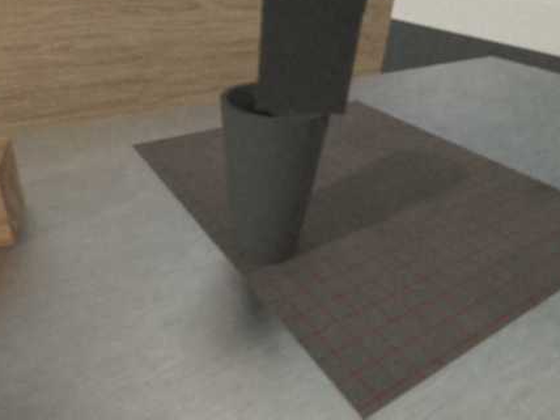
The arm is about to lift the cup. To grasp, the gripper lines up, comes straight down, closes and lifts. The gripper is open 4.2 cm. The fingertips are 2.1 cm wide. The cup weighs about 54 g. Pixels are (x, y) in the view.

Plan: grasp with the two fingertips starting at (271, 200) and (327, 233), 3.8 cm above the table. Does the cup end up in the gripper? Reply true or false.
true
